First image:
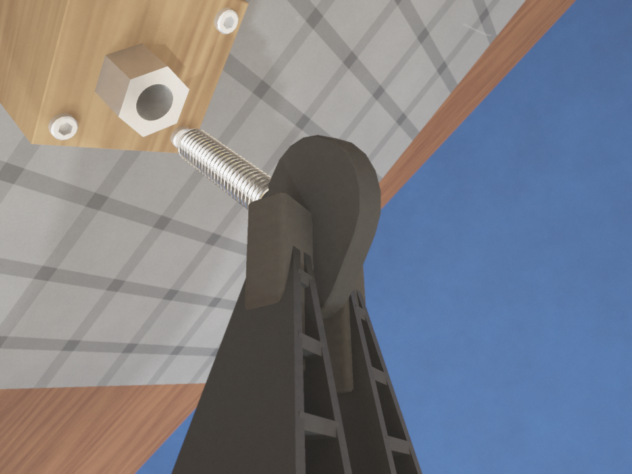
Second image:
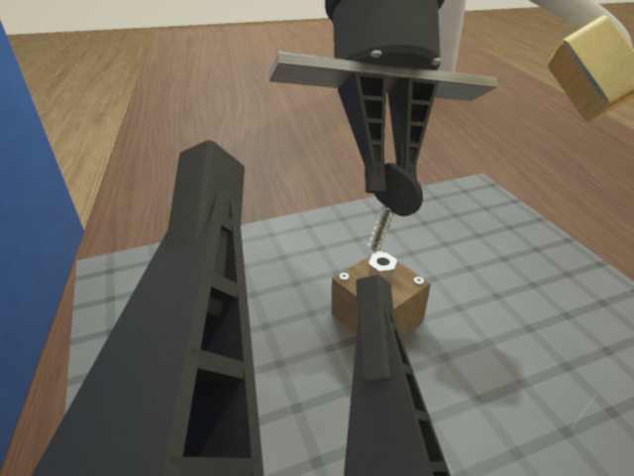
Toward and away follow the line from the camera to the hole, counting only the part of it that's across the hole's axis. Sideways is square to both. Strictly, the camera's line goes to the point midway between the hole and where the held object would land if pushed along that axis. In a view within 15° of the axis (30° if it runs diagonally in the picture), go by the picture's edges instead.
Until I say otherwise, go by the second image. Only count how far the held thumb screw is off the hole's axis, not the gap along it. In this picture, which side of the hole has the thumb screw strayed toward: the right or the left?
It has strayed toward the left.

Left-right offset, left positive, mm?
6.0 mm

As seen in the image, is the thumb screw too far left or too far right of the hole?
Too far left

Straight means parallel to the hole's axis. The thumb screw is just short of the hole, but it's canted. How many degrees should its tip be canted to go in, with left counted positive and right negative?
-12°

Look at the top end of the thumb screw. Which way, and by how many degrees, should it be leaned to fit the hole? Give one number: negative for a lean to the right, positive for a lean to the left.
+12°

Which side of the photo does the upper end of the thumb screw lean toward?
The right.

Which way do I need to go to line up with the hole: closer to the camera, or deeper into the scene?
Deeper into the scene.

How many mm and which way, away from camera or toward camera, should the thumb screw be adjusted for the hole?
1.2 mm away from the camera.
